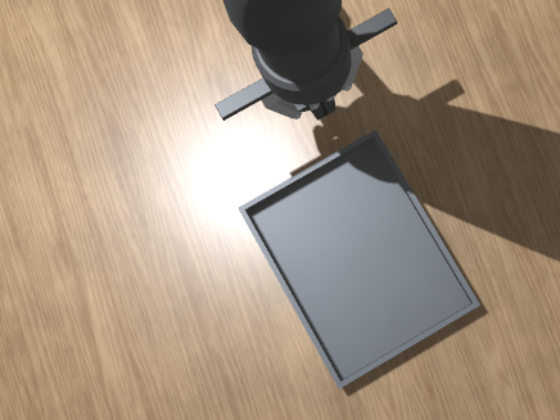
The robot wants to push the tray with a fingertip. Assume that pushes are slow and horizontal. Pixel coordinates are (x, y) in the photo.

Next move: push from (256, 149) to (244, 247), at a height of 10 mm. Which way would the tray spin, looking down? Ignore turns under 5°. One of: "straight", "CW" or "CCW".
CCW

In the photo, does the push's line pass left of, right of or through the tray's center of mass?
Left of it

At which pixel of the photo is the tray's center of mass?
(358, 257)
